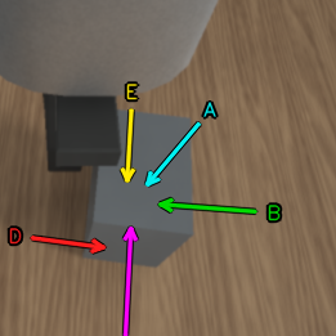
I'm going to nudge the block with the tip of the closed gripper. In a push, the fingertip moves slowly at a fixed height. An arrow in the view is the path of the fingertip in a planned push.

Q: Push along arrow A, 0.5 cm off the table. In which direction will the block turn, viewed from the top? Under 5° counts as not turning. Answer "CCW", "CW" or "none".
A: none
